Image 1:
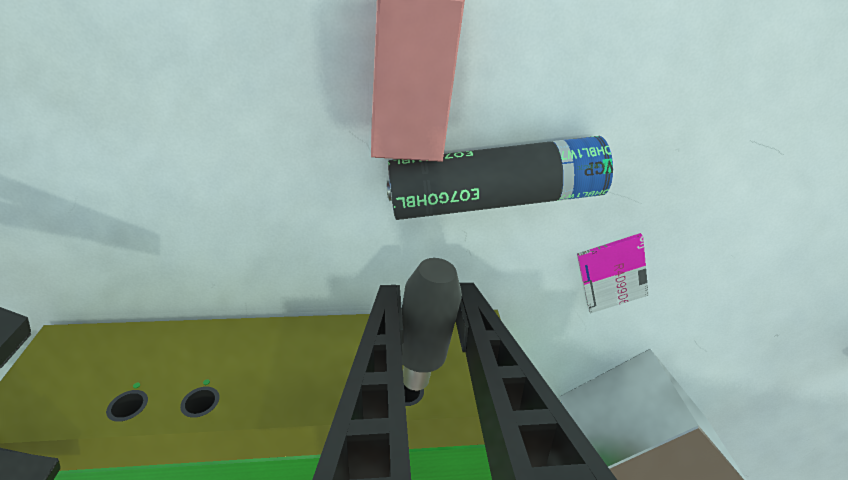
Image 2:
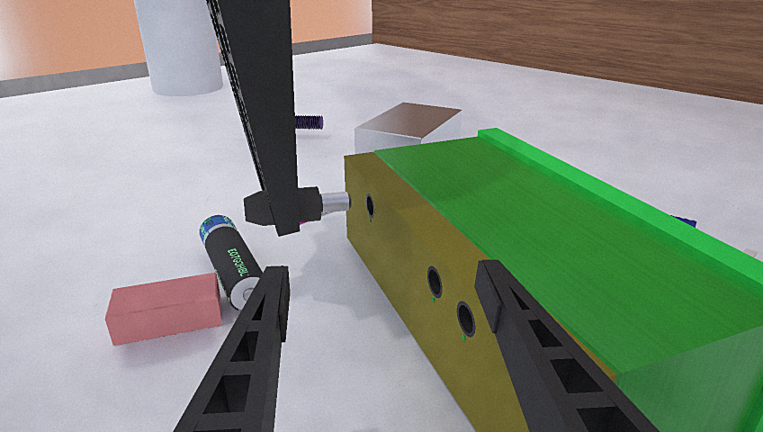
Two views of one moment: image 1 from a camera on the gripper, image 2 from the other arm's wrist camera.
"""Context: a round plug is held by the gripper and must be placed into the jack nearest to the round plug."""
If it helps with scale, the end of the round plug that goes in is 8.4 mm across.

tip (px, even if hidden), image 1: (414, 381)
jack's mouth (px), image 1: (406, 391)
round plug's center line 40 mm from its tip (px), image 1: (434, 285)
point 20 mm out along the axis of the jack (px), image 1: (407, 348)
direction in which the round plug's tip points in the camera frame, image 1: [-0.14, 0.79, 0.59]
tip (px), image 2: (350, 200)
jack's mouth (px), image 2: (370, 205)
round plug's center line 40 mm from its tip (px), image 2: (257, 208)
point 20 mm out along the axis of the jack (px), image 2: (326, 213)
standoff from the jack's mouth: 8.6 mm
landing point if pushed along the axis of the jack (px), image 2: (368, 197)
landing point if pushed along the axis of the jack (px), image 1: (414, 398)
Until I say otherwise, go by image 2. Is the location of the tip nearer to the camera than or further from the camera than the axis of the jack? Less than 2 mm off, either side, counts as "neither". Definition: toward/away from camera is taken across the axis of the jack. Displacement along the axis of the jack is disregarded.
neither
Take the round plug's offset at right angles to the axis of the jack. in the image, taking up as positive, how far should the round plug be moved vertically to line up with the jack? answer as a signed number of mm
-3.7 mm
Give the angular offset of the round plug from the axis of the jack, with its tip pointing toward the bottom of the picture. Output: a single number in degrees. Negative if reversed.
4
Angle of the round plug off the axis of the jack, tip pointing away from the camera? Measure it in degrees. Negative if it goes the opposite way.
-4
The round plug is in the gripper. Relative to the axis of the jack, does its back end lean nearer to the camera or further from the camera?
further
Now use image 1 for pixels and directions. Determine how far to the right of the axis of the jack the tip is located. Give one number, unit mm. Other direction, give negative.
2.5
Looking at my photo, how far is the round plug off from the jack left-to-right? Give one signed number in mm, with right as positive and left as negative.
+2.5 mm
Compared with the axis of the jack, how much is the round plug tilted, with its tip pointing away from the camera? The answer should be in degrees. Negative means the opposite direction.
2
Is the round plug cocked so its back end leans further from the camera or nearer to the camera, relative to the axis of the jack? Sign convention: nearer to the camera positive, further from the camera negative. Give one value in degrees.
2
